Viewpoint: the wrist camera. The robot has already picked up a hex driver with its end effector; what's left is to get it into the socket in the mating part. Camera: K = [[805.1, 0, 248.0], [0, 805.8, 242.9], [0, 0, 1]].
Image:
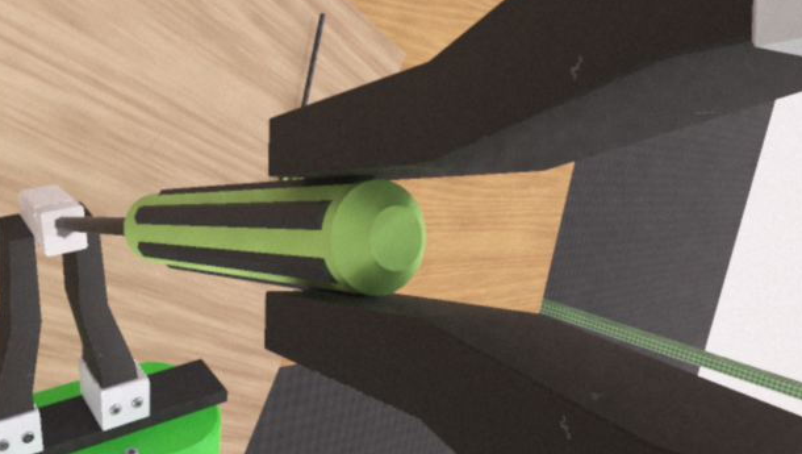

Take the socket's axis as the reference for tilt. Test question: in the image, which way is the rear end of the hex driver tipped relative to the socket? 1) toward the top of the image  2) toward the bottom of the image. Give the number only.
1
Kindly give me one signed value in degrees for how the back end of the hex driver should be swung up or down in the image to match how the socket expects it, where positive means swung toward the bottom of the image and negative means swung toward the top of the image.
+17°
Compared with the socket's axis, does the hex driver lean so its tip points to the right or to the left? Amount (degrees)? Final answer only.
right, 1°
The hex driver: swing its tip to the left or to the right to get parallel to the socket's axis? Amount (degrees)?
left, 1°
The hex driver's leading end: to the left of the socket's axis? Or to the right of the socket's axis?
left
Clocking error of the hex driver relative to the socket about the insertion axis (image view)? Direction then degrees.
CW 12 deg
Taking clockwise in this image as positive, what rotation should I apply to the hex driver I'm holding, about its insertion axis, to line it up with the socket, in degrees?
-12°
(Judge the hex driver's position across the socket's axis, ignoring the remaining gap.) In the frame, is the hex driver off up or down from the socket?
up
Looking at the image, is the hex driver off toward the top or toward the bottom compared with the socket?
It's off toward the top of the image.
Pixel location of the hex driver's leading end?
(60, 223)
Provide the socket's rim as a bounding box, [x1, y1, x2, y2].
[57, 223, 72, 238]
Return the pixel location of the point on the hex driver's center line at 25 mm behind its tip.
(86, 224)
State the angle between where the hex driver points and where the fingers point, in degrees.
0°
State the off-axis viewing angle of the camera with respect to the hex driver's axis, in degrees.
14°
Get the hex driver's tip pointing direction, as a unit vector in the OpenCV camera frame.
[-0.46, -0.03, 0.89]
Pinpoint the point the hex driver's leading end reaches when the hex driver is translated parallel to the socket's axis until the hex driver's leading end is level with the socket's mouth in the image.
(57, 221)
